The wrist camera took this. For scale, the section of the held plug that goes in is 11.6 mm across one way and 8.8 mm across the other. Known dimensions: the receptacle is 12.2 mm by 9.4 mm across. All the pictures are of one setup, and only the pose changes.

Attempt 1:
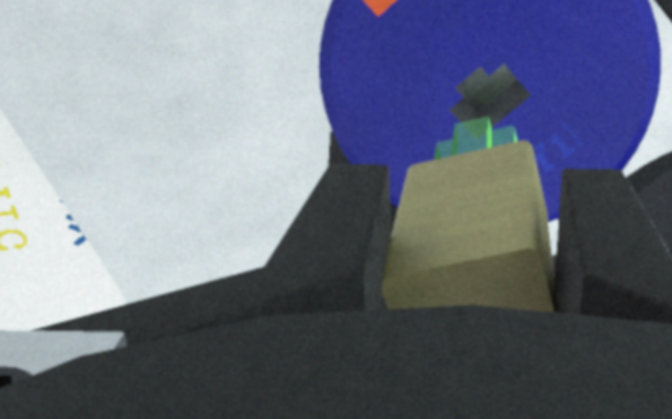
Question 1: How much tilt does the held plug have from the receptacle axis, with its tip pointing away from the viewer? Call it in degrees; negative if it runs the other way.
0.7

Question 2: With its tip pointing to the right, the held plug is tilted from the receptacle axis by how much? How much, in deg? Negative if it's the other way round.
0.9

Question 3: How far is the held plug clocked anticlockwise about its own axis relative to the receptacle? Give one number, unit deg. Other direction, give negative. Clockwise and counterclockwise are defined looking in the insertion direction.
-27.1
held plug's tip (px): [480, 154]
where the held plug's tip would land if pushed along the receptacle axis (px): [480, 109]
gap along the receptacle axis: 2.11 cm

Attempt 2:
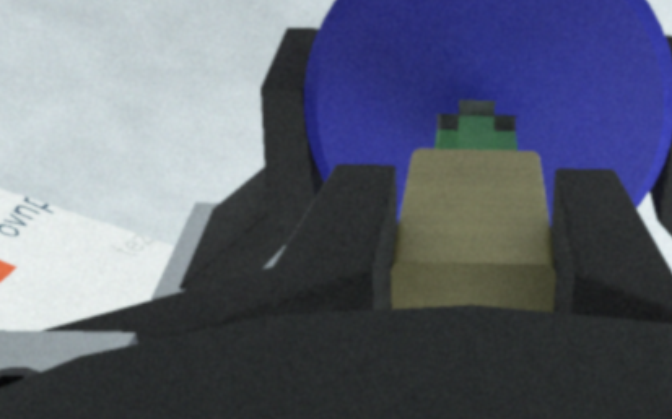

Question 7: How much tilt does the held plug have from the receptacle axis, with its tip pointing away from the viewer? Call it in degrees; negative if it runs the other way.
0.0

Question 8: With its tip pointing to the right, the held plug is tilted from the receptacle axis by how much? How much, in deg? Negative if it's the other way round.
0.0

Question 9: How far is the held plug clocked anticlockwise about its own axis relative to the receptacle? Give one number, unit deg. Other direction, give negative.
0.0
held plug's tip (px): [475, 151]
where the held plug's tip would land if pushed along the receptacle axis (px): [476, 136]
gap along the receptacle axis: 0.66 cm

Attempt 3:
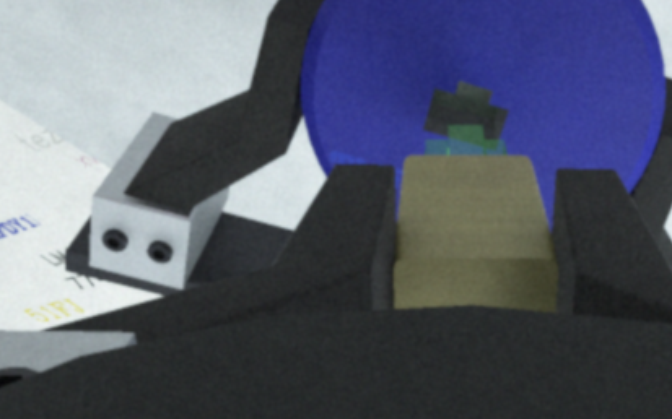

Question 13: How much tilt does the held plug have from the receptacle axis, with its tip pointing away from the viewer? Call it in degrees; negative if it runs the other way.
2.4

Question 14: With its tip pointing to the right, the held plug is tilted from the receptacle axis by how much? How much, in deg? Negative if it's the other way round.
-2.3

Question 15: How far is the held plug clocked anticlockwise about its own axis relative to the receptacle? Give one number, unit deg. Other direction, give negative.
15.6
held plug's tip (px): [464, 160]
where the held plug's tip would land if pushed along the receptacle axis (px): [465, 136]
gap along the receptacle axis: 1.04 cm

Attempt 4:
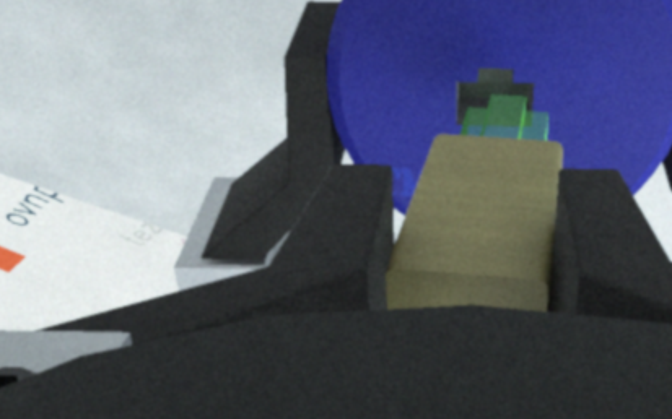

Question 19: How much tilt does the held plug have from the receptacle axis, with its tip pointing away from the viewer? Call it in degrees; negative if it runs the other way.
-5.0

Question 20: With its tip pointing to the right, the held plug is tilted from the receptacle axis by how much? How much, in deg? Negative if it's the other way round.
6.9

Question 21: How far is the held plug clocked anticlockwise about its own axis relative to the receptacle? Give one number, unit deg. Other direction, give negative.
0.0
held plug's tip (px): [507, 130]
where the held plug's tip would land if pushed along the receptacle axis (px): [505, 104]
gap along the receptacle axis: 1.24 cm

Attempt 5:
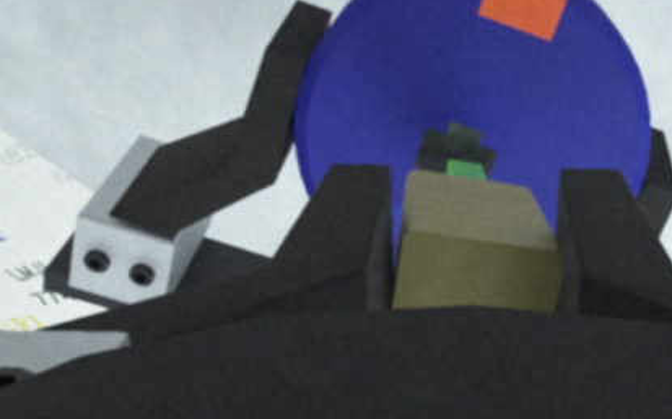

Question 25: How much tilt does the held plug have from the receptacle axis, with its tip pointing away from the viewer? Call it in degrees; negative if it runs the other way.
9.1

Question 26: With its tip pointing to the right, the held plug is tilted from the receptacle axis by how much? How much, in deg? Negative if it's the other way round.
-2.4

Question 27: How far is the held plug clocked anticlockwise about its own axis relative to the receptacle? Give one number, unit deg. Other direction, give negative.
10.1
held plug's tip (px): [459, 197]
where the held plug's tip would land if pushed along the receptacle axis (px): [460, 173]
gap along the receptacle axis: 1.05 cm
